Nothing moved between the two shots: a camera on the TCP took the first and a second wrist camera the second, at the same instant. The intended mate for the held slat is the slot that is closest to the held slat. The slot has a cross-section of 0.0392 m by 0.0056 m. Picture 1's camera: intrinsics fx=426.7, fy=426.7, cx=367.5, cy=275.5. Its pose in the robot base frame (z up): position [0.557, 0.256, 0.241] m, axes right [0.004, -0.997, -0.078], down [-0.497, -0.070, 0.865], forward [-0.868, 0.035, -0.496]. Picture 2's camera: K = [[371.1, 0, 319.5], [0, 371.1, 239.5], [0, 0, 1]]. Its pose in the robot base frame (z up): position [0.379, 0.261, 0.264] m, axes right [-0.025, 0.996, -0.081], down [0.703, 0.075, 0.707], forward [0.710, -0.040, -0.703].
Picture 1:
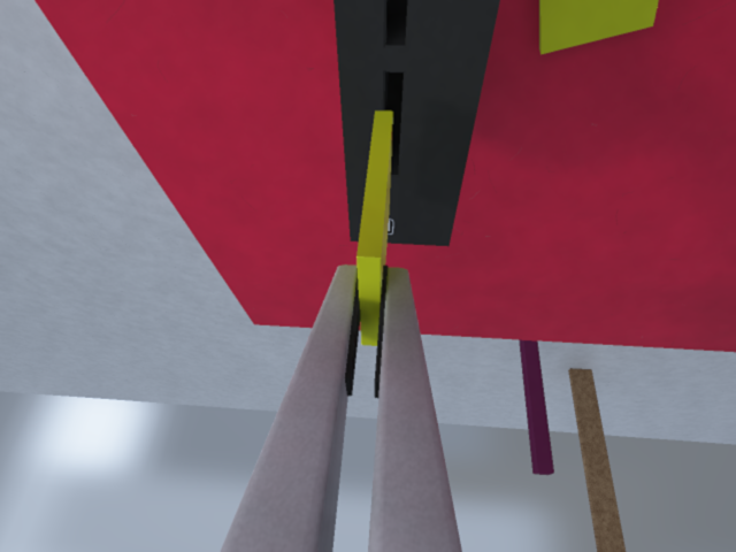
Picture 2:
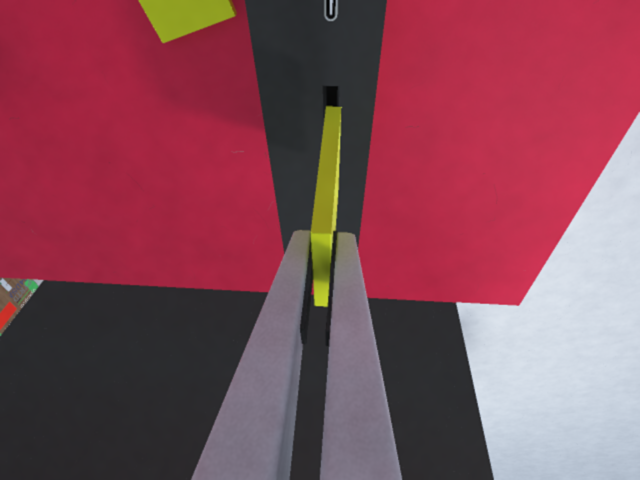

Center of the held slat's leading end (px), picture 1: [383, 165]
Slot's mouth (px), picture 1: [392, 130]
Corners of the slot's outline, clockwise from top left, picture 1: [385, 73], [403, 73], [398, 176], [383, 175]
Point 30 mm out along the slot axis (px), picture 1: [387, 189]
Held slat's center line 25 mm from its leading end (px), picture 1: [377, 220]
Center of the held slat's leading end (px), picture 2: [332, 152]
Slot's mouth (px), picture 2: [329, 131]
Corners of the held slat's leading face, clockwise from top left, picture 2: [326, 106], [341, 106], [338, 188], [326, 188]
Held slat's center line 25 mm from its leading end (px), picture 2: [328, 199]
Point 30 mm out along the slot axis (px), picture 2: [324, 182]
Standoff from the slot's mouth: 16 mm
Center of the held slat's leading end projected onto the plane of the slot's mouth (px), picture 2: [335, 126]
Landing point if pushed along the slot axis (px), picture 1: [385, 136]

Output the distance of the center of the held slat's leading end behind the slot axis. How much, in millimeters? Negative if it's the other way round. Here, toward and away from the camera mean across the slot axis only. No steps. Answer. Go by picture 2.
-3

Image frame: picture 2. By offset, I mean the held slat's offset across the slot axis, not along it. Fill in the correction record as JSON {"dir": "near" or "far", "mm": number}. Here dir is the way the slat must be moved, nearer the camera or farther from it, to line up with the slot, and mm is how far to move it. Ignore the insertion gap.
{"dir": "far", "mm": 3}

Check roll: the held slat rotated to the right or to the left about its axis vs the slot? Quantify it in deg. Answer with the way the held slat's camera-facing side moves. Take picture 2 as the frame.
0°
